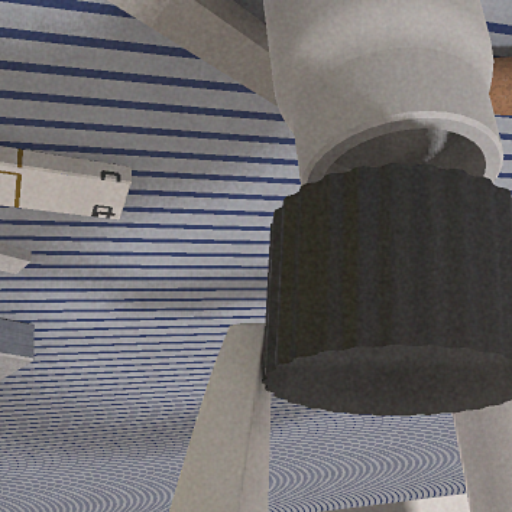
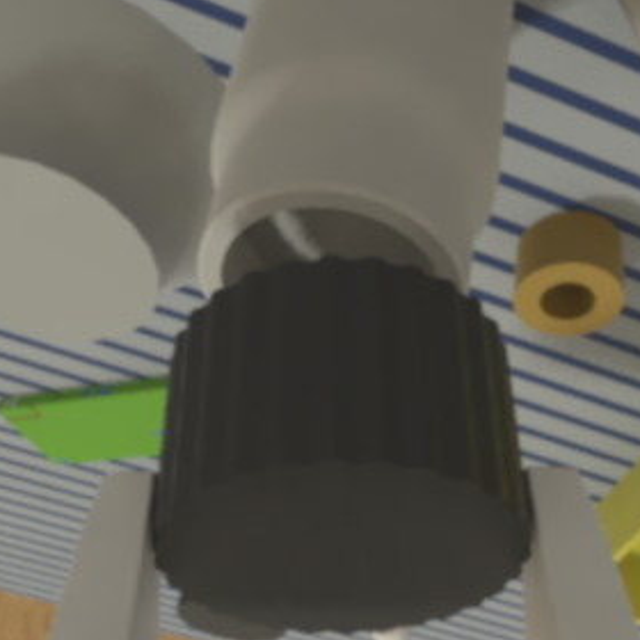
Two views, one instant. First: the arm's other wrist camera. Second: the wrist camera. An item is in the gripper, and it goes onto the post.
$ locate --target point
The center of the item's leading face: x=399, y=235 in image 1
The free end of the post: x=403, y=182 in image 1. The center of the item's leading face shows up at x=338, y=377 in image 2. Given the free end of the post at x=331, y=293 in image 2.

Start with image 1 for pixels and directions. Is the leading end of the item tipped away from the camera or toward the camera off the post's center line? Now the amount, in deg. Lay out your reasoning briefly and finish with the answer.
Leading end at x=399, y=235
20 mm back along its center line: x=400, y=352
If it were straight, that would be at x=420, y=350
The difference has a component of 0.2 px away from the camera
At about 2.05 px/mm, that's 0.2 / 2.05 = 0.1 mm
Its rear end leans asin(0.1 / 20) = 0° that way
Final answer: 0°
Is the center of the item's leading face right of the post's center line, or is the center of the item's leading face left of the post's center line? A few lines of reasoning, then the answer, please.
Leading end at x=399, y=235, post at x=403, y=182
Gap along the axis ≈ 11.2 mm
Pushed straight on, it lands at x=388, y=176
Its miss has a component of 13.5 px left
Scale that way ≈ 5.92 px/mm
Offset = 13.5 / 5.92 = 2.3 mm
Final answer: left
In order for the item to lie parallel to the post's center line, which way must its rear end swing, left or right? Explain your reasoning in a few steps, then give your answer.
Leading end at x=399, y=235
20 mm back along its center line: x=400, y=352
If it were straight, that would be at x=420, y=350
The difference has a component of 19.9 px left
At about 6.56 px/mm, that's 19.9 / 6.56 = 3.0 mm
Its rear end leans asin(3.0 / 20) = 9° that way, so its leading end points right
Final answer: right
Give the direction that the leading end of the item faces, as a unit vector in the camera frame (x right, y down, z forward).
[0.00, -0.95, 0.31]
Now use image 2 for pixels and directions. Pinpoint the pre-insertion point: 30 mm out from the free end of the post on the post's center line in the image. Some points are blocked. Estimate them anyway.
x=292, y=496
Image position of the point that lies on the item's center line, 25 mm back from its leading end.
x=340, y=558
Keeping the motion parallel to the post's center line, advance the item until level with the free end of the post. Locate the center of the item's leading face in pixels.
x=350, y=308
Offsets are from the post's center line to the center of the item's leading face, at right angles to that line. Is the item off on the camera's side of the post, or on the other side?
the other side
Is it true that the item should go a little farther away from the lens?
No
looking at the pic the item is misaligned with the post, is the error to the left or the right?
to the right
